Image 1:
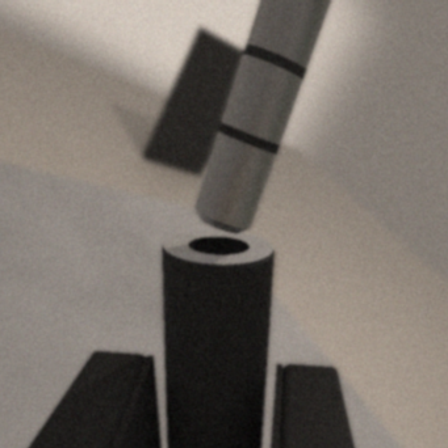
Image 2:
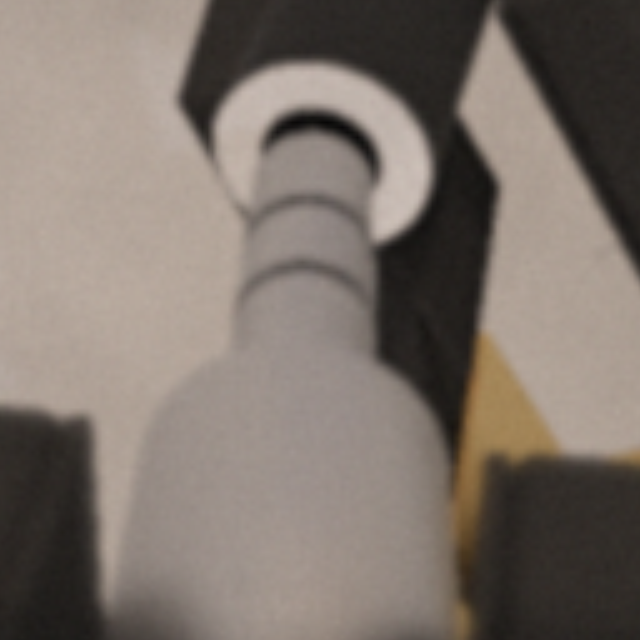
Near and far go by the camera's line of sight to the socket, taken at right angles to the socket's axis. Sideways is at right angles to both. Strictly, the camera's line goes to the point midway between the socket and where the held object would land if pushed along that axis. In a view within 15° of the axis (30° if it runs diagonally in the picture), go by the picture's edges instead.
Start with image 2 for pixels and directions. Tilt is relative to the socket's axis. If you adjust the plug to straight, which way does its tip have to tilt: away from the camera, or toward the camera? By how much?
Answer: Toward the camera, 16 degrees

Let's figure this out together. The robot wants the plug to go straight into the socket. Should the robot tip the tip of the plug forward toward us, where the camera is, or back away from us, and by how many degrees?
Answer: Forward toward us, 16 degrees.

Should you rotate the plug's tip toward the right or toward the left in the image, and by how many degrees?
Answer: Toward the right, 7°

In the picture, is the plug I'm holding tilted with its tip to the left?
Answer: Yes
